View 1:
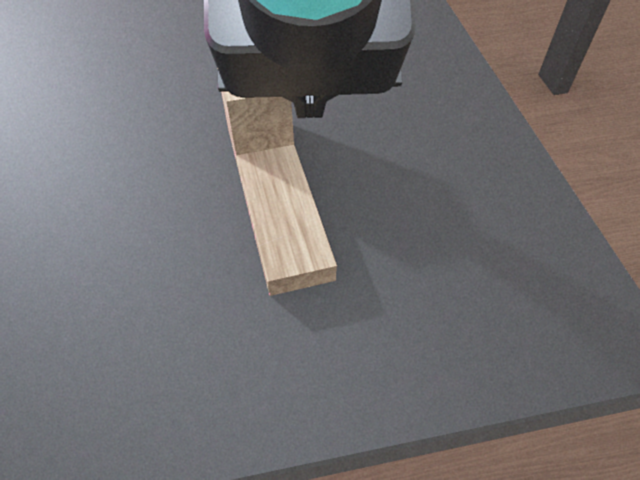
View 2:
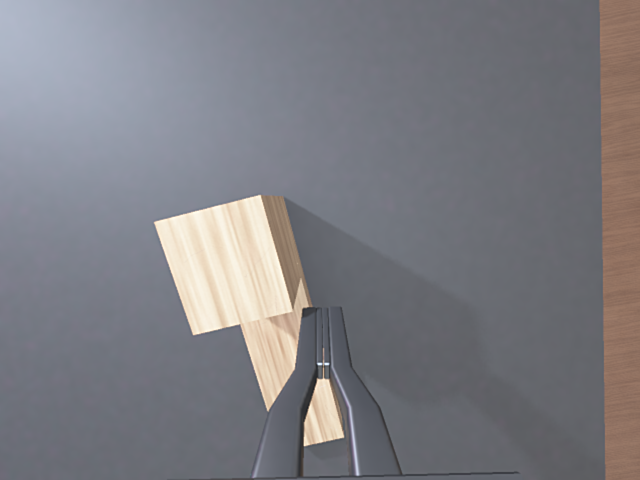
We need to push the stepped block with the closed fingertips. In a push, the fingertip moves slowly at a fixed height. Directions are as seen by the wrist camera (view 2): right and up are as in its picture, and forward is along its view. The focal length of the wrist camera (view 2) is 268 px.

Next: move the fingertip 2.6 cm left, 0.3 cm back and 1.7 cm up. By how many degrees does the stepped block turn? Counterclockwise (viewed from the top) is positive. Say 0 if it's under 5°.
15

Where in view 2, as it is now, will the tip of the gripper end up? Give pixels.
[266, 281]

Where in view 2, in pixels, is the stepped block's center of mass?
[265, 298]
